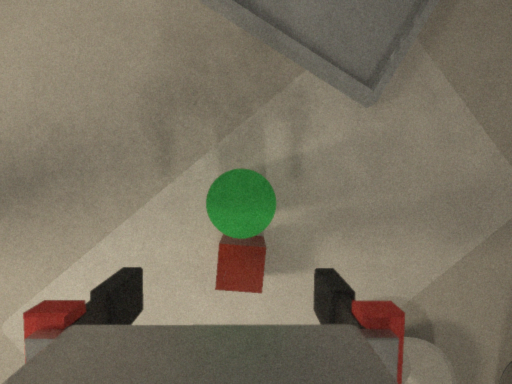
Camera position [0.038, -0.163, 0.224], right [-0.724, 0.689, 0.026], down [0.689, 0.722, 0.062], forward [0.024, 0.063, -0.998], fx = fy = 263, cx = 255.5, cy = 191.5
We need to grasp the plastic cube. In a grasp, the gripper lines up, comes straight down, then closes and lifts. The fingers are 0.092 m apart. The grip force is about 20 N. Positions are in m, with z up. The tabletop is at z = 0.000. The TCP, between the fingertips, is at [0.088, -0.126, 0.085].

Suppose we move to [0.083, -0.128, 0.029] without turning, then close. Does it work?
Yes.

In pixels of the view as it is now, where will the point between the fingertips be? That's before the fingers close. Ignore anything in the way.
[238, 251]

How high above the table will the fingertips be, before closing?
0.029 m
